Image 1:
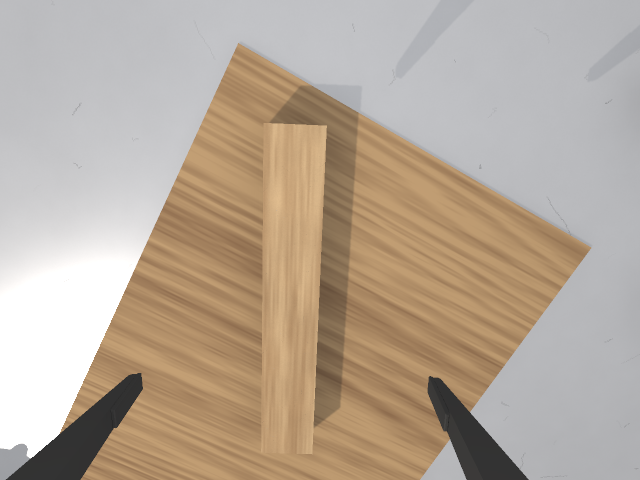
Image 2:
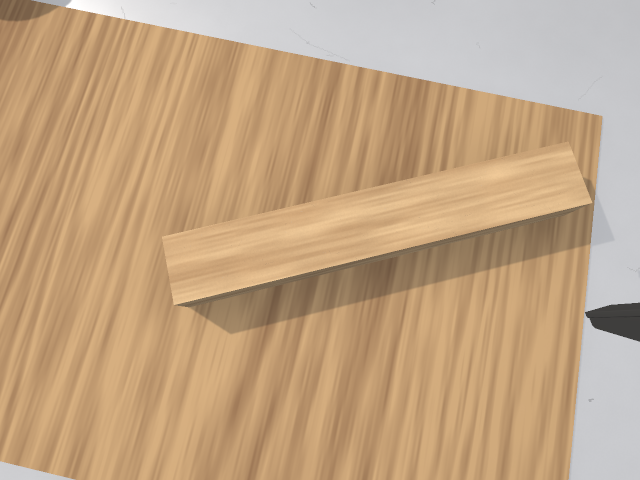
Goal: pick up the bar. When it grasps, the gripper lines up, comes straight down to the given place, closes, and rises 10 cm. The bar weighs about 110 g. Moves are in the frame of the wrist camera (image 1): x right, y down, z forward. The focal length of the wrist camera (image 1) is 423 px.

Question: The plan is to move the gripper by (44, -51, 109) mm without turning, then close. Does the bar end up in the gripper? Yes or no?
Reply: No

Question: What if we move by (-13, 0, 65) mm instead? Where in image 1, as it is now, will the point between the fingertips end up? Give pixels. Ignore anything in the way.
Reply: (270, 339)

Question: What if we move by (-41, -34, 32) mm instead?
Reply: (196, 278)
